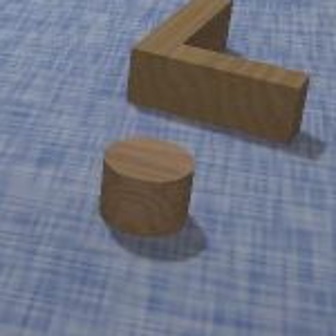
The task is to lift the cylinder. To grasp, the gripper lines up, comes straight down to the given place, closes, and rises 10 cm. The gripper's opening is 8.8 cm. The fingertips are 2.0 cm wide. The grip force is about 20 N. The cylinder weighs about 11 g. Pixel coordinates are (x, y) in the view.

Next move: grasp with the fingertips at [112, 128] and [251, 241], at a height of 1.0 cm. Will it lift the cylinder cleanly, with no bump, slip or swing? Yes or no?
Yes
